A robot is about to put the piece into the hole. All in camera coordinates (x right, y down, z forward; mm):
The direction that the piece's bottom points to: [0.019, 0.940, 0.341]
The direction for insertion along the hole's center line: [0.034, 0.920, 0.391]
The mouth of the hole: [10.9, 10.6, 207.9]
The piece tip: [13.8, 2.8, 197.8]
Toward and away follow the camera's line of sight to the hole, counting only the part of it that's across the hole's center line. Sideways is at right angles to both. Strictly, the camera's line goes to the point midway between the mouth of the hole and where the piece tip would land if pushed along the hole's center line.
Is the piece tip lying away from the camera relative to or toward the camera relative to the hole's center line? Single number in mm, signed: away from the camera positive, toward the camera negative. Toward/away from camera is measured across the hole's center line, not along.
-6

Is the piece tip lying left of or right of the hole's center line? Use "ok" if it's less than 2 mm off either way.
Right

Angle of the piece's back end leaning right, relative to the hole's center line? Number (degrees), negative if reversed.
1

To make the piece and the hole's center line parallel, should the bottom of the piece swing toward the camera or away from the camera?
Away
